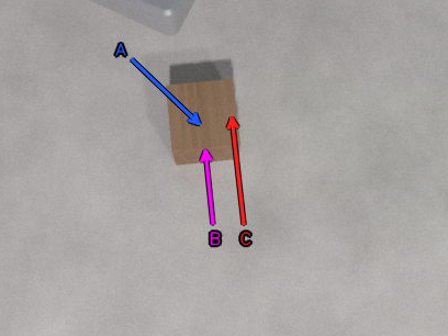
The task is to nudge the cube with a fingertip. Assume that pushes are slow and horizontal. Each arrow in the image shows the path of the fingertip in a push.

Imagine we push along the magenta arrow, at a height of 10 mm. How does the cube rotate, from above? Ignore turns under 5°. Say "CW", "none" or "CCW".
none
